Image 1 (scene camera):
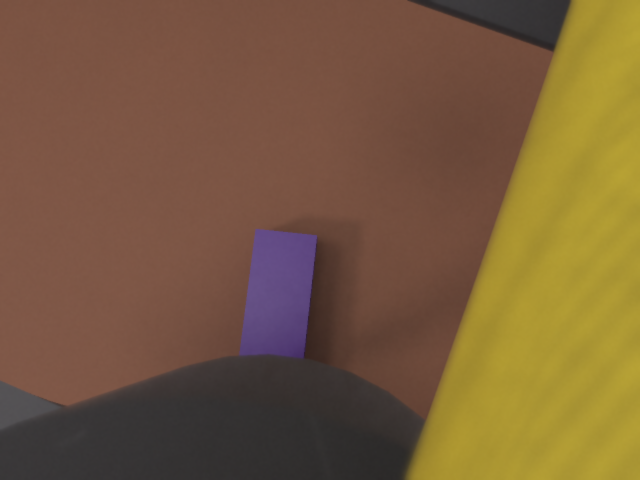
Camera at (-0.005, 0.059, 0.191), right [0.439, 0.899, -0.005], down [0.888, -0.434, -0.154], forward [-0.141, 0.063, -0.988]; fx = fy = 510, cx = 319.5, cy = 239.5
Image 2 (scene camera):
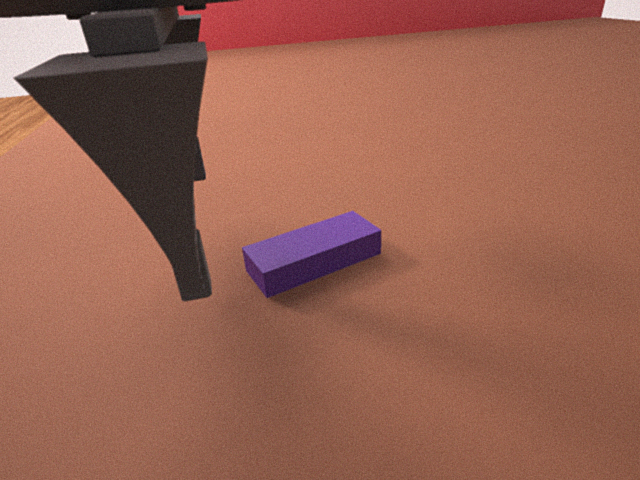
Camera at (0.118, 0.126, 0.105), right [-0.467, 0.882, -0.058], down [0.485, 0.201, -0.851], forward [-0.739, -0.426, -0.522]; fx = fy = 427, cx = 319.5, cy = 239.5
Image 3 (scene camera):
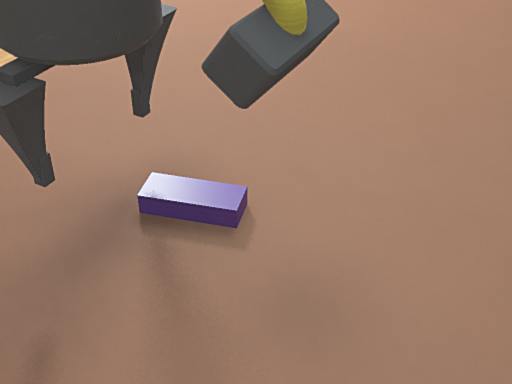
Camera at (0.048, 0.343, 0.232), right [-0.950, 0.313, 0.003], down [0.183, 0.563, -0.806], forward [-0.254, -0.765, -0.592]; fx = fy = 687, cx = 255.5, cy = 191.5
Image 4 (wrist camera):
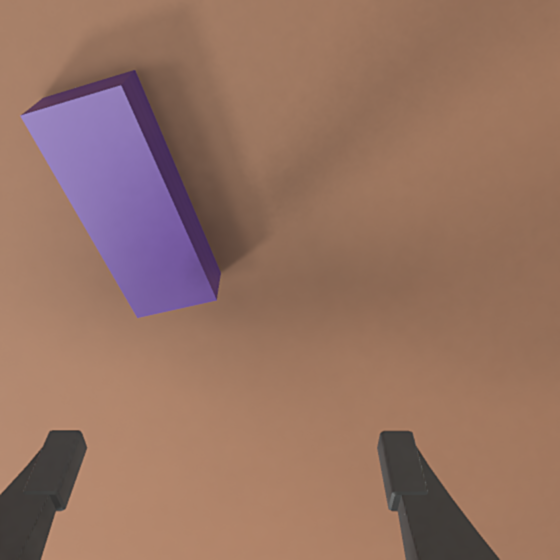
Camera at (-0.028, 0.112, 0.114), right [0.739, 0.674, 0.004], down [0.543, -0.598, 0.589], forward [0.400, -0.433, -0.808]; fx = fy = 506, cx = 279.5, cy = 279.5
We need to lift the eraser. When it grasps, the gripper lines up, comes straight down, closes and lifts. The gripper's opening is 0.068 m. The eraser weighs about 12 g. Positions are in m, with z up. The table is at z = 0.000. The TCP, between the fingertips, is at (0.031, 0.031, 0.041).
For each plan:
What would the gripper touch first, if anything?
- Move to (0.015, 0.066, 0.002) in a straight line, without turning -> The eraser
